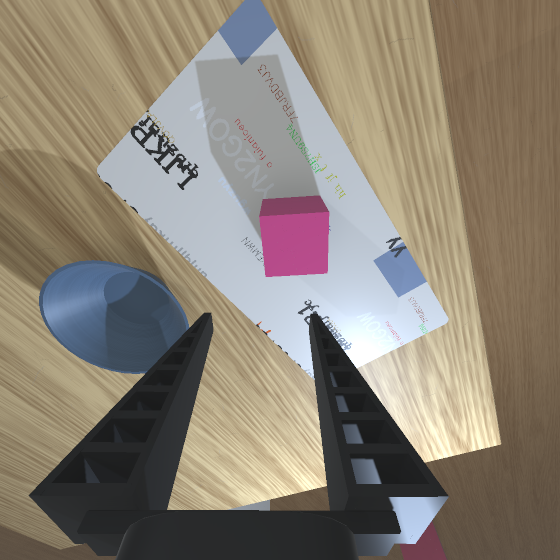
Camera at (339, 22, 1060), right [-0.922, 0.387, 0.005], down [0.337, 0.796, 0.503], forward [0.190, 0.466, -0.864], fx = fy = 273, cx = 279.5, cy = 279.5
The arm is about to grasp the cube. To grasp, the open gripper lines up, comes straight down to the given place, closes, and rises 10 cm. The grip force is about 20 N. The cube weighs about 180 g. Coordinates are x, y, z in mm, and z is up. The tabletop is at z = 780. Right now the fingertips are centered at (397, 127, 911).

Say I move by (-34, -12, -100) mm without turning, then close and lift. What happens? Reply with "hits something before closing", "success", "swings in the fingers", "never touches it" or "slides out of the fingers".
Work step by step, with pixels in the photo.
Open fingertips: (258, 235) and (328, 237)
Their height above the table: 32 mm
Way in: clear.
The fingers overlap it by 26 mm from their tips.
Width at the pads: 59 mm
Once gripped, the pads press on it about 5° from head-on.
Weight: about 180 g
Center of mass: (293, 234), 1 mm horizontally from the middle of where it's gripped
The pads can hold that.
Answer: success
